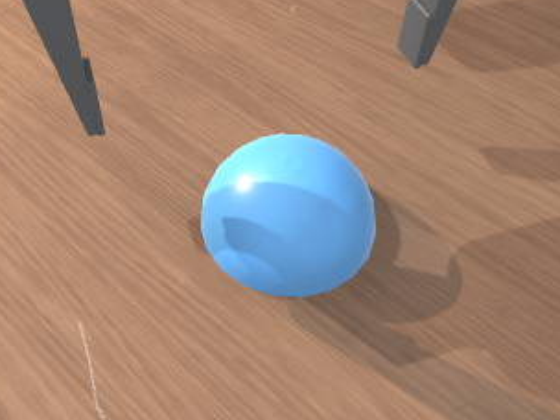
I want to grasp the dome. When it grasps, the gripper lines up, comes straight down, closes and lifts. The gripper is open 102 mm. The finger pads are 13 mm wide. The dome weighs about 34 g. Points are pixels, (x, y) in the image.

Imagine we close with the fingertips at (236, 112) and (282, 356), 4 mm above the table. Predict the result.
It's held firmly, and lifts cleanly.
